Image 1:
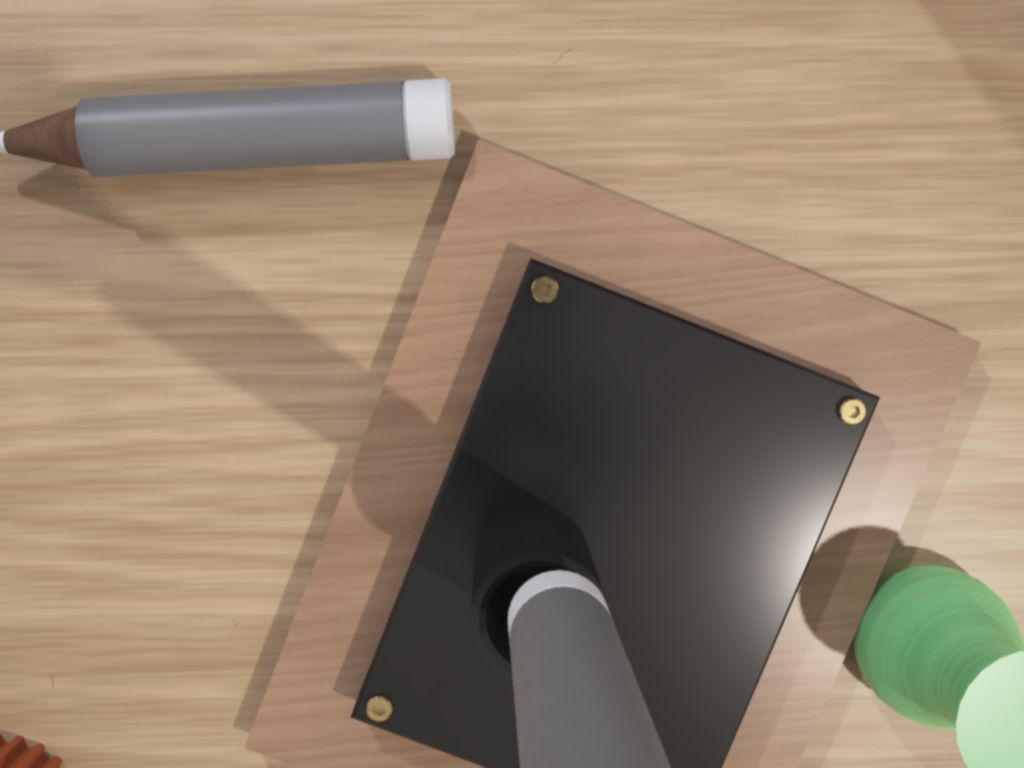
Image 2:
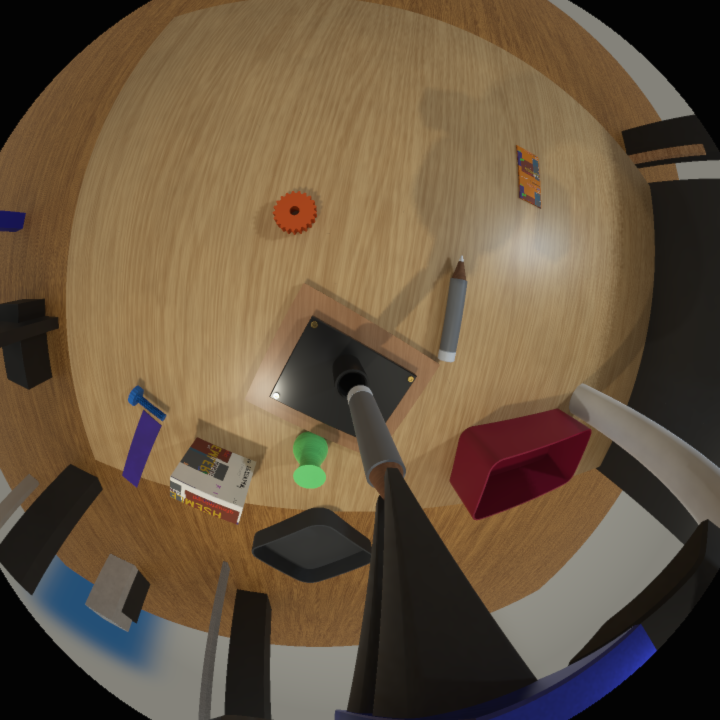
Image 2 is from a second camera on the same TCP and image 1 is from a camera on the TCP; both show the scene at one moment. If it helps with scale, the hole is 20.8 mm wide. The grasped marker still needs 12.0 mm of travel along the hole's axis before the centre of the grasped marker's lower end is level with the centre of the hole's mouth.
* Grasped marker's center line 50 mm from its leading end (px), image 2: [372, 434]
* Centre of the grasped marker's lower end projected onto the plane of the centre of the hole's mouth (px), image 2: [357, 389]
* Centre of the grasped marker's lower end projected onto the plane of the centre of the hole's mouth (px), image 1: [554, 598]

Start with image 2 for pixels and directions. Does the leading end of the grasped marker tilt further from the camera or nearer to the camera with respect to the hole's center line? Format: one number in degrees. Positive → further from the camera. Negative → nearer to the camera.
-1
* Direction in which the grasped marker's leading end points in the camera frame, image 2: [-0.14, -0.29, 0.95]
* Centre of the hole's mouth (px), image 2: [352, 385]

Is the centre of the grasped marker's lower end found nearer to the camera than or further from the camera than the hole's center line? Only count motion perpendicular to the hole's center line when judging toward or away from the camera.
Further

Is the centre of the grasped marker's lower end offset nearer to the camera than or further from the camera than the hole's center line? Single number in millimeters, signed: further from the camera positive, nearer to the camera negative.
4.4

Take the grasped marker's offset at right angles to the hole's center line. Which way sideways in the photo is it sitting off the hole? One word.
right

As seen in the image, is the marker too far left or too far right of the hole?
Too far right
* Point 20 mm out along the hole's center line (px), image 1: [544, 657]
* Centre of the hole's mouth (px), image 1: [539, 620]
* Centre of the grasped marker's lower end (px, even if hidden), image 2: [359, 396]
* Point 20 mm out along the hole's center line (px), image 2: [355, 396]
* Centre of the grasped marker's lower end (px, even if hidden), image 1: [557, 618]

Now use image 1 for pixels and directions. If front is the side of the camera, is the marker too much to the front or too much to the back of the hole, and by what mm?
Too much to the front, 4.0 mm.

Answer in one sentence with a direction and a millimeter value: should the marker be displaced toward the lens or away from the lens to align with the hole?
It should be displaced 4.0 mm away from the lens.
